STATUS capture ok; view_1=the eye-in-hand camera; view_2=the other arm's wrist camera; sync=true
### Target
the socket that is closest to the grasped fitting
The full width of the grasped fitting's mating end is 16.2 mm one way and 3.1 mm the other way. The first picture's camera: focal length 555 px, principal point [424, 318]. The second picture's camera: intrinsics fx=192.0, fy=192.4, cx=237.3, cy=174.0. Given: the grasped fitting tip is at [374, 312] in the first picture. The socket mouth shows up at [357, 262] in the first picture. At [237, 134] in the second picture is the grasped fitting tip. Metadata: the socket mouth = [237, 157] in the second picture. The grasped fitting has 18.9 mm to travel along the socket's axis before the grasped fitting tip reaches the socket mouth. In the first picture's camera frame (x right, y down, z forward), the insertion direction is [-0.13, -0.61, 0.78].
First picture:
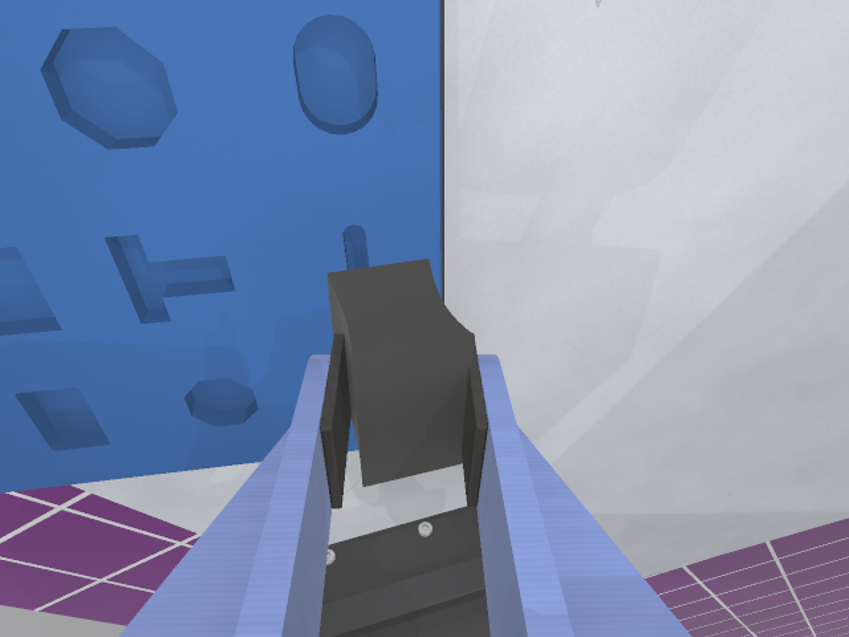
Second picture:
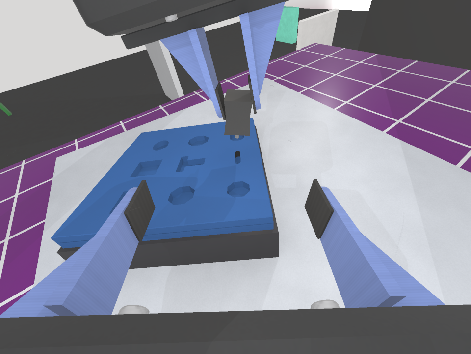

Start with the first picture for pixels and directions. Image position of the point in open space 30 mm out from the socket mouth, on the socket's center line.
[364, 357]
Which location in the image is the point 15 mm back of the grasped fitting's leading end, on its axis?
[394, 365]
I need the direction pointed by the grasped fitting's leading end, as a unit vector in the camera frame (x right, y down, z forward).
[-0.29, -0.58, 0.76]
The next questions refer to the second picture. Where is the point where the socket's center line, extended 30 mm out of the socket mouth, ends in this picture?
[231, 120]
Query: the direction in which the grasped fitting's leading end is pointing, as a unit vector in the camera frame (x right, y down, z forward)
[-0.03, 0.80, 0.61]
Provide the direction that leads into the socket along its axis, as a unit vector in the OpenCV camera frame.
[0.13, 0.78, 0.61]
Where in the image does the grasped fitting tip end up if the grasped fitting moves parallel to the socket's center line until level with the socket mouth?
[240, 156]
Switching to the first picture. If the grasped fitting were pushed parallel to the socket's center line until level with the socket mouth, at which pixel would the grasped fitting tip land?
[368, 258]
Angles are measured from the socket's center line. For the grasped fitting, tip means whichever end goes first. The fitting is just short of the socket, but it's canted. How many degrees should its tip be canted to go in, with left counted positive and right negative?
-9°
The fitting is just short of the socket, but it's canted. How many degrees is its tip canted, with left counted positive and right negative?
+9°
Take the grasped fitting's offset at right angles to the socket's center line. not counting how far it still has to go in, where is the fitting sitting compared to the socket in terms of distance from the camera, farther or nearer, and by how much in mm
nearer, 0.7 mm
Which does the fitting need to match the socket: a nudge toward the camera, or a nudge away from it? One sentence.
It needs a nudge away from the camera.
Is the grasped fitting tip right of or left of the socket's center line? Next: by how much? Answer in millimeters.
2.4 mm right
